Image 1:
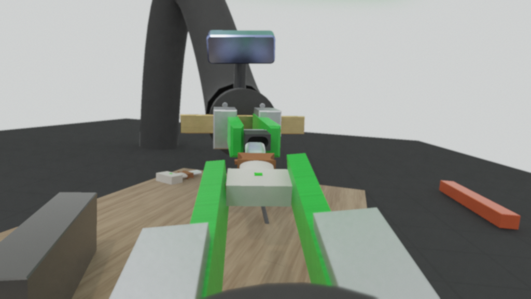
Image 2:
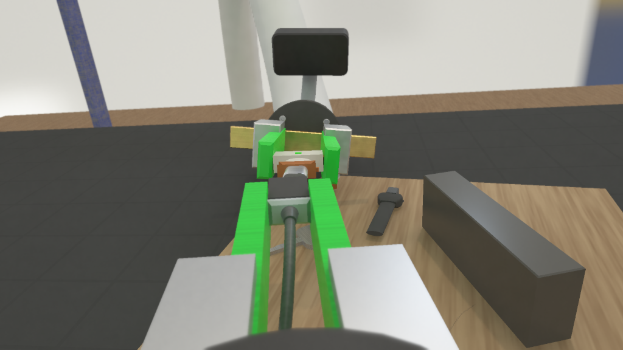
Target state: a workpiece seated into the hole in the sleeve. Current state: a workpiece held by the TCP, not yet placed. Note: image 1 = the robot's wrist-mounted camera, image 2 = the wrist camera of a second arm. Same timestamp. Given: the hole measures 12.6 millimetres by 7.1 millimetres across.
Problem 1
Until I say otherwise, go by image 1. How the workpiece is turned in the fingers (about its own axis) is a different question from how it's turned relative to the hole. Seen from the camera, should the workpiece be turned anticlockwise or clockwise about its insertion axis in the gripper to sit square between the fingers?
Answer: Anticlockwise

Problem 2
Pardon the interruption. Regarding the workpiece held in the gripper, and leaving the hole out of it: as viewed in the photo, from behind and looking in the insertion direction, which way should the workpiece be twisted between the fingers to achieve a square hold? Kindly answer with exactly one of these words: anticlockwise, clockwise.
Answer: anticlockwise

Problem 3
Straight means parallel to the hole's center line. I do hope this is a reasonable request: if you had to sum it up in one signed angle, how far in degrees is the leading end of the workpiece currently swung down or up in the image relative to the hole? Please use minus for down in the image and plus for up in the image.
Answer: +10°

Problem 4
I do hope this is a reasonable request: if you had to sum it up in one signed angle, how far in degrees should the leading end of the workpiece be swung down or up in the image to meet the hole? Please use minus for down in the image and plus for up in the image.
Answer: -10°

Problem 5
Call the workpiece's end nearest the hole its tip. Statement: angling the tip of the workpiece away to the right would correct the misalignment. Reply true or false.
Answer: false

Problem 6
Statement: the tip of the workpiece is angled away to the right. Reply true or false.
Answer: true

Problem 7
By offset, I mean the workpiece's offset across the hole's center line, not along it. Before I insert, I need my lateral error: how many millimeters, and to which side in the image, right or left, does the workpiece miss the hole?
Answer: 3 mm, left

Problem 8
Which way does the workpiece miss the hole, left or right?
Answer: left

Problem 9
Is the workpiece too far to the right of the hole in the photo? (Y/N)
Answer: N
